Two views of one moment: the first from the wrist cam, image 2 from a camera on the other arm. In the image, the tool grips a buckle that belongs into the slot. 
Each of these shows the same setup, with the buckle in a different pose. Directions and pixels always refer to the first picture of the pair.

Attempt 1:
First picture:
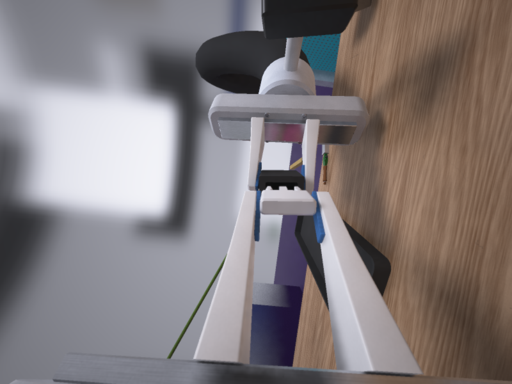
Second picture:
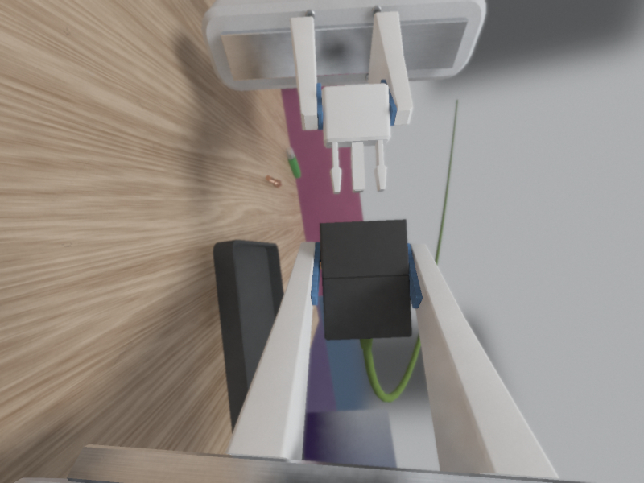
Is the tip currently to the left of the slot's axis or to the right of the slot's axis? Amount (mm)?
0.0 mm

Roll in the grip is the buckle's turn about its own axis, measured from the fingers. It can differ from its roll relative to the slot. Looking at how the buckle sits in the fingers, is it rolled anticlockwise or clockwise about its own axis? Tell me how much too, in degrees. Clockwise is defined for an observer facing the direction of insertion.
0 degrees

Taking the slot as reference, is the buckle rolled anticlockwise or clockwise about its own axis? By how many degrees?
0 degrees

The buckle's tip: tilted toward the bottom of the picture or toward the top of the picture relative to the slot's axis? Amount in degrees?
0 degrees

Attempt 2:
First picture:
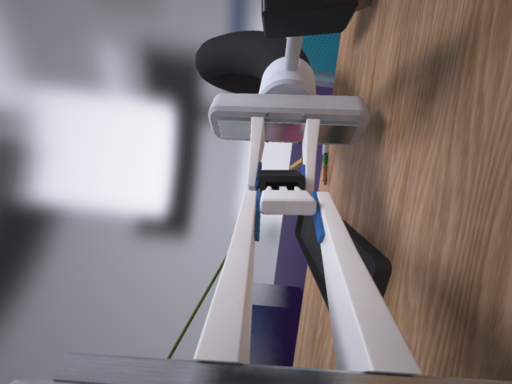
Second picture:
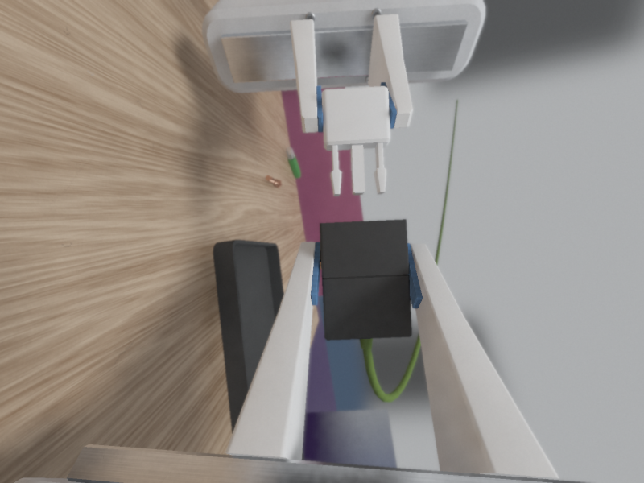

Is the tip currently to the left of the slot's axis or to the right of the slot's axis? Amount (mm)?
0.0 mm

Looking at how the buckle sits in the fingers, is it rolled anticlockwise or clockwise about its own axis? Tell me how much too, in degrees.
0 degrees

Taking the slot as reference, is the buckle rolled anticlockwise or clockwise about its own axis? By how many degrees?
0 degrees

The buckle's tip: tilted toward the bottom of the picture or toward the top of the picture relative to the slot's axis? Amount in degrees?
0 degrees
